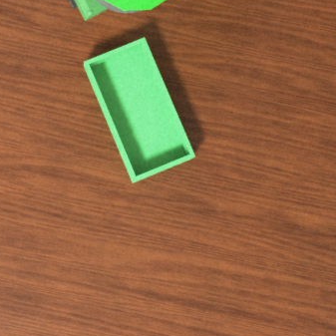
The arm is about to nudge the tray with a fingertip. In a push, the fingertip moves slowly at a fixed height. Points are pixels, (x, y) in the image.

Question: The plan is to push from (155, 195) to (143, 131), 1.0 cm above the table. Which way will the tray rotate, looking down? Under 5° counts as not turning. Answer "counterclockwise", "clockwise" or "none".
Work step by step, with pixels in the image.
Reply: In the image, it goes mostly up.
The center of mass is at (138, 111).
The push's line passes through the center of mass.
Pushing up, through the center of mass, slides it with almost no turn.
Answer: none
